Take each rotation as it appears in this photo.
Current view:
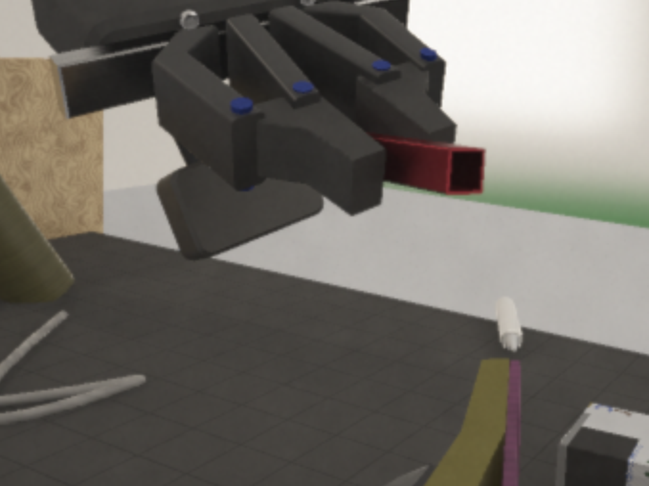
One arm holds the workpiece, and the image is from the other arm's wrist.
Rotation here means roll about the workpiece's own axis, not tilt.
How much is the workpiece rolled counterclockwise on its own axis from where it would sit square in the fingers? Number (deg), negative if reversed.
-18.1
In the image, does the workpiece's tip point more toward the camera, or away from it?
Toward
